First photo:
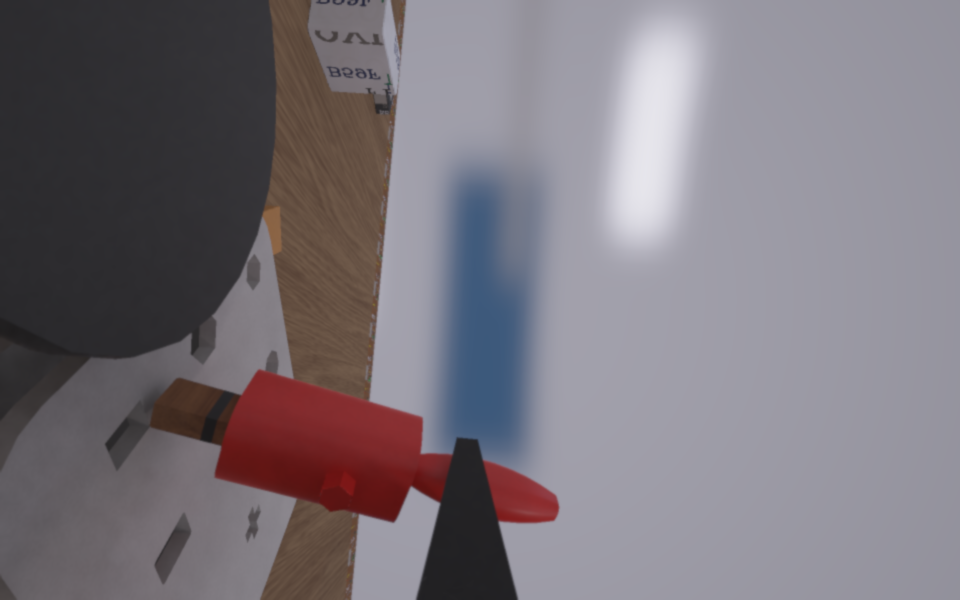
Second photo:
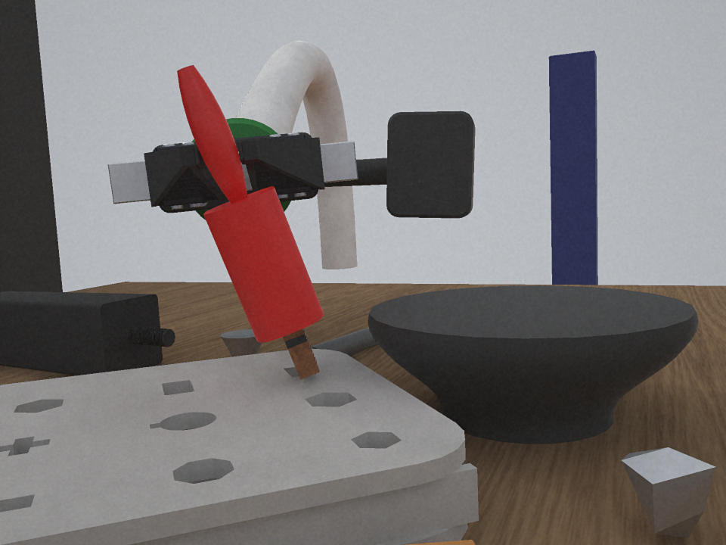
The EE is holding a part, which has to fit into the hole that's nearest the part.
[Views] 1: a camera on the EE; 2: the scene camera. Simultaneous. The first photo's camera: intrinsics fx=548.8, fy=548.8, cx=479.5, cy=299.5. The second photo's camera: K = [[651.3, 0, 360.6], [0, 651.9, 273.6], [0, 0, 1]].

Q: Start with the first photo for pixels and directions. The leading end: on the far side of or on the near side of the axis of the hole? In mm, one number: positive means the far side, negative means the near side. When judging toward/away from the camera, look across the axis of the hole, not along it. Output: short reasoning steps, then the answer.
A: The first photo: leading end at (163,401), hole at (128,434)
The second photo: leading end at (308,370), hole at (299,371)
Let g be the gap along the axis, d the offset away from the first photo's camera, and s the offset downward in the first photo
s ≈ -7.0 mm
In the first photo it looks 4.9 mm out along the axis: 0.86 g + 0.51 d + 0.02 s = 4.9
In the second photo it looks 0.0 mm out along the axis: 0.97 g - 0.21 d + 0.13 s = 0.0
Solving: g = 2.3 mm, d = 6.1 mm
=> +6.1

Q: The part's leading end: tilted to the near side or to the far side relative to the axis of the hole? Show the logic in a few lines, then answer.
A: If it were straight, the part would be seen about 61° from end-on
It's seen about 76° from end-on
Its tail end leans 76 - 61 = 15° to the far side, so its leading end points to the near side
=> near side

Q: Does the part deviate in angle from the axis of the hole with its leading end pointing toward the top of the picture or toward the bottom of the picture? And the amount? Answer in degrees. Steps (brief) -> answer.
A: Leading end at (163,401)
50 mm back along its center line: (390,463)
If it were straight, that would be at (399,414)
The difference has a component of 50.0 px toward the bottom of the picture
At about 4.69 px/mm, that's 50.0 / 4.69 = 10.7 mm
Its tail end leans asin(10.7 / 50) = 12° that way, so its leading end points toward the top of the picture
=> 12 degrees up

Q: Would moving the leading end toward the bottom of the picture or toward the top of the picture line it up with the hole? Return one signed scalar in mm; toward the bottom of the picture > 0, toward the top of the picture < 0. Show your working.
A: Leading end at (163,401), hole at (128,434)
Gap along the axis ≈ 2.3 mm
Pushed straight in, it lands at (152,400)
Its miss has a component of 35.7 px toward the top of the picture
Scale that way ≈ 5.08 px/mm
Offset = 35.7 / 5.08 = 7.0 mm
=> +7.0

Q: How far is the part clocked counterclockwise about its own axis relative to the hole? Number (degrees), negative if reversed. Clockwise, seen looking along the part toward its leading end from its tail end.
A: -11

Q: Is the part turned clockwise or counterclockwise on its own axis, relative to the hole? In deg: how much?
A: 11 degrees clockwise
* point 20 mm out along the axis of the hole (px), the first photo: (230,440)
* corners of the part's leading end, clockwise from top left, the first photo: (176,378), (171,399), (149,425), (154,402)
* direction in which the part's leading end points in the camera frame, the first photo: [-0.93, -0.32, -0.19]
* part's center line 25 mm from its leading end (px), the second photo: (277,294)
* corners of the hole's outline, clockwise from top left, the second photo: (283,368), (306,365), (316,374), (292,377)
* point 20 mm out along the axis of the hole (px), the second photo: (295,307)
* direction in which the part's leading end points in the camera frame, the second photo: [0.34, 0.91, 0.22]
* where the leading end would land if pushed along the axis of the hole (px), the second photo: (309,377)

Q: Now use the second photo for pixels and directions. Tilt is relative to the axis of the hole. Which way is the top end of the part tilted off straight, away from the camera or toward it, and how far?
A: Toward the camera, 6 degrees

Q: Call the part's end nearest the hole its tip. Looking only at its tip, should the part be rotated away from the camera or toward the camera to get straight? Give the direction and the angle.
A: Toward the camera, 6°
